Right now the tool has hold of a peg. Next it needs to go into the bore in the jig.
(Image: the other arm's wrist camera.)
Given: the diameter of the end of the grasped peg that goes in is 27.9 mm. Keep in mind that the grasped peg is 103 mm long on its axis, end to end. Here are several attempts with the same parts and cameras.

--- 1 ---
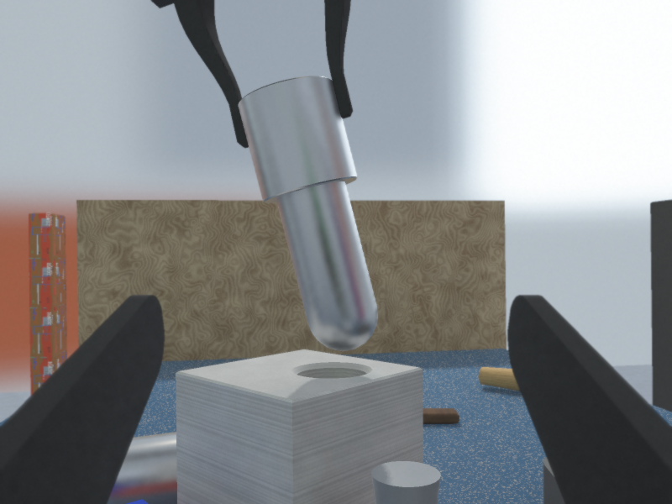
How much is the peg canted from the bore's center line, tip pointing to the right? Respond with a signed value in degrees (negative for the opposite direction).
14
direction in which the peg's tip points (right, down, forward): [0.25, 0.97, 0.02]

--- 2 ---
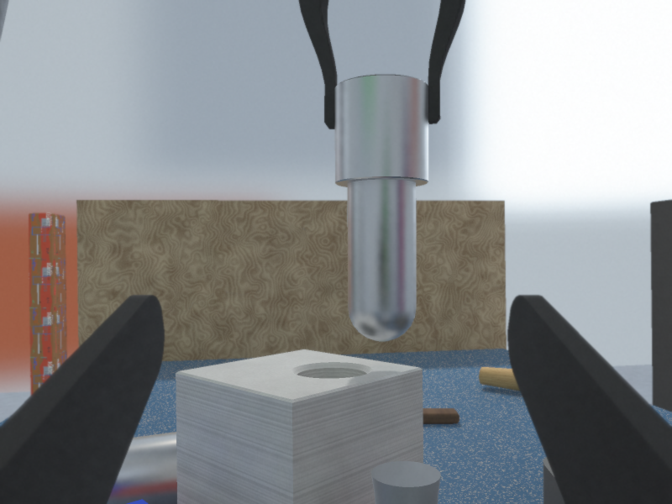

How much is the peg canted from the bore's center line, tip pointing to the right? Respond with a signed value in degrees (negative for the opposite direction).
0
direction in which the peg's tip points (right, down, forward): [0.00, 1.00, -0.01]

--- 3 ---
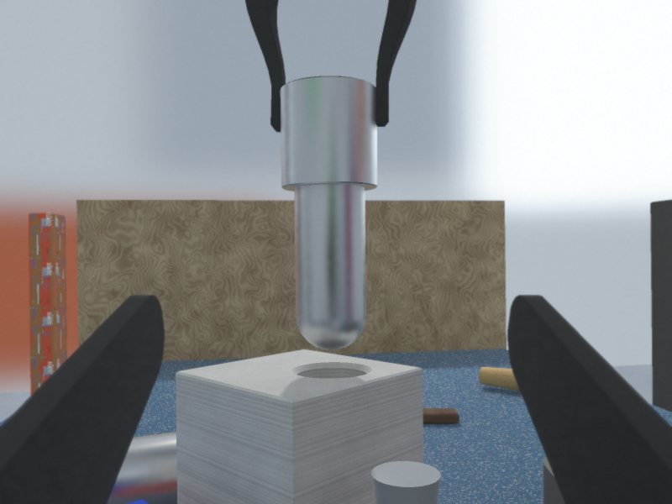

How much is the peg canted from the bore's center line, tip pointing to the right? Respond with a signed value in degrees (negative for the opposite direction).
0
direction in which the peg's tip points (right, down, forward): [0.01, 1.00, 0.00]

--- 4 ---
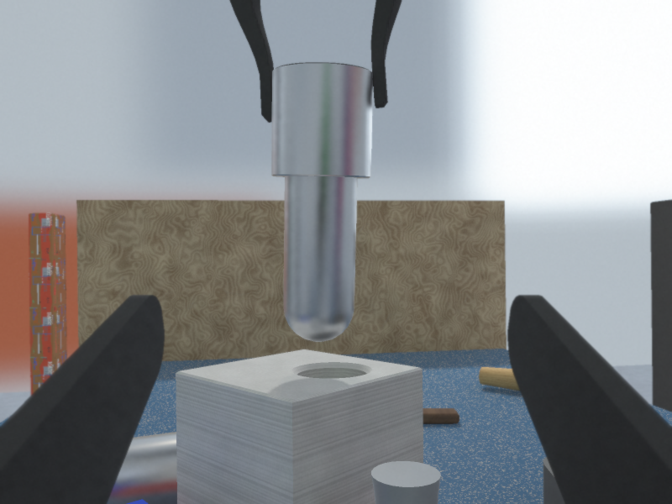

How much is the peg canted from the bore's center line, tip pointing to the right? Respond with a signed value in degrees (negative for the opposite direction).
-2
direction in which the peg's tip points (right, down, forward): [-0.02, 0.99, 0.10]

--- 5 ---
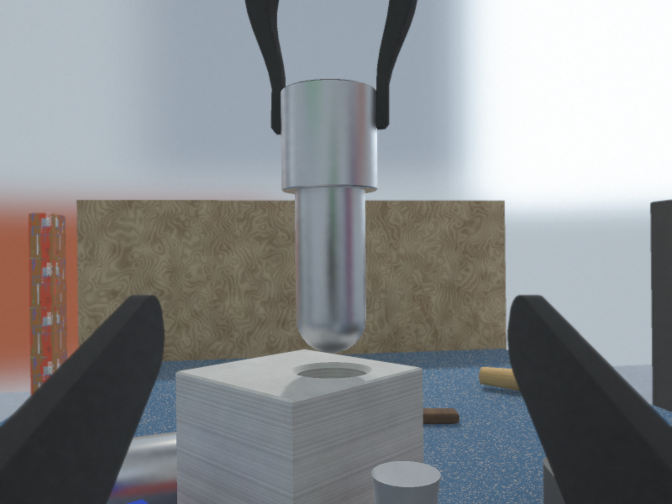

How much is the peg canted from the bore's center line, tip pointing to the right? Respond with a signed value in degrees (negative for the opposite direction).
0
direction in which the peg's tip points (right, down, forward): [0.01, 1.00, 0.00]

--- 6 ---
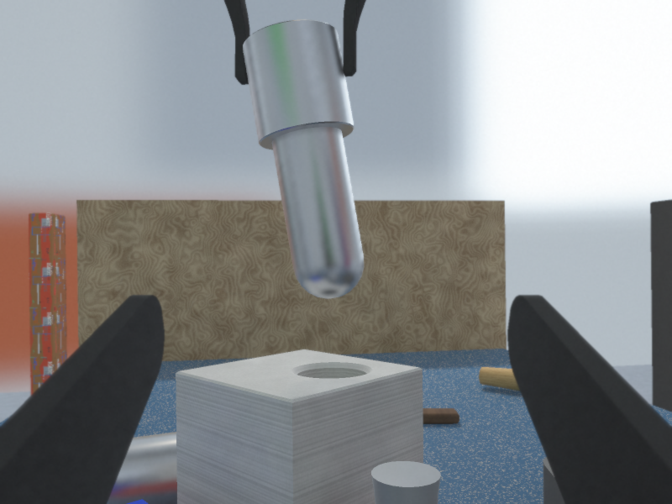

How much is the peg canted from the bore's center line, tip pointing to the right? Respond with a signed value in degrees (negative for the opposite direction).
9
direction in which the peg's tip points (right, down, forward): [0.17, 0.98, -0.04]

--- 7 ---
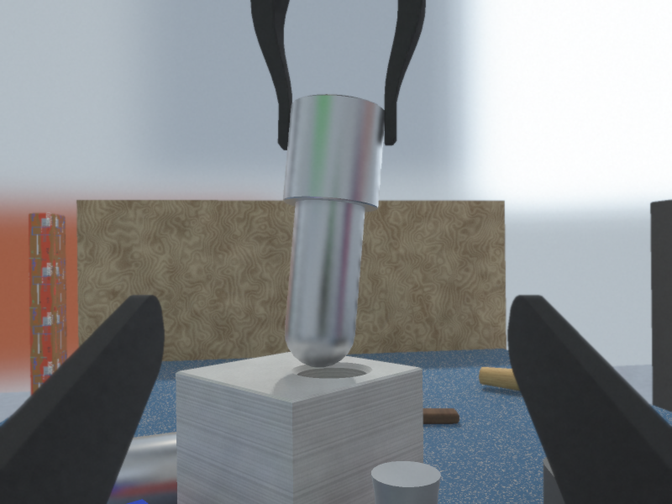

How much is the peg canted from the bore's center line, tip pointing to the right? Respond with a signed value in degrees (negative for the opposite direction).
-5
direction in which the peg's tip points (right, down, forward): [-0.08, 1.00, -0.06]

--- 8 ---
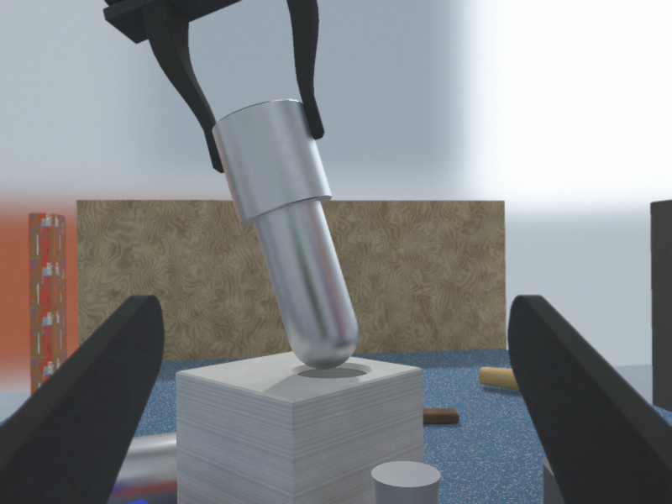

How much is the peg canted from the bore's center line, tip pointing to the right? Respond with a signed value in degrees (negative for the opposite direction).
16
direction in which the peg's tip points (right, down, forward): [0.29, 0.96, -0.04]
